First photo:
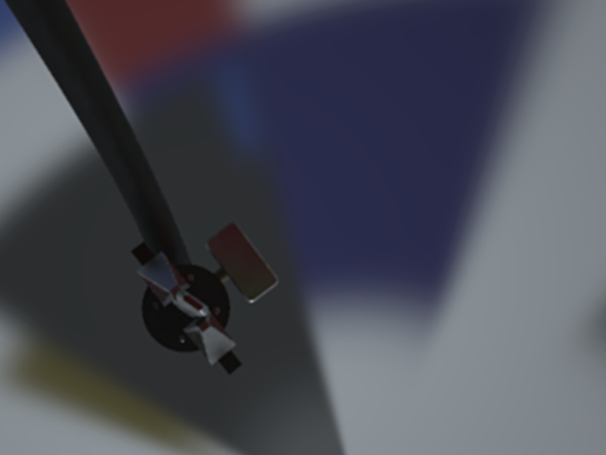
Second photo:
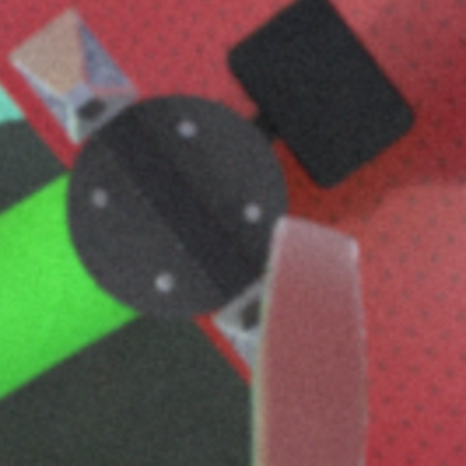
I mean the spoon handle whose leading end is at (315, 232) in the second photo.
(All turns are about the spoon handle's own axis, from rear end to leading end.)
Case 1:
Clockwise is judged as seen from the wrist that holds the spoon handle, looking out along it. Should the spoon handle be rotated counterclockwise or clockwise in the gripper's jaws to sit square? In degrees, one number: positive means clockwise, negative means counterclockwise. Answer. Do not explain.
-16.8
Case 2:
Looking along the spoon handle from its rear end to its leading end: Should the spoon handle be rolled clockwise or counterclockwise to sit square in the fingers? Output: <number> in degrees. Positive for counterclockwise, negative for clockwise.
16.8
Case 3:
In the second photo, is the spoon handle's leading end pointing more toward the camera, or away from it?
away
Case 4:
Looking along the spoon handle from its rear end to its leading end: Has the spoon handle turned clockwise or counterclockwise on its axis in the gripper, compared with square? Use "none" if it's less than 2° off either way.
clockwise
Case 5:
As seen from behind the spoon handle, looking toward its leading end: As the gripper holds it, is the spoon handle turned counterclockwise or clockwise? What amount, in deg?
clockwise, 16.8°
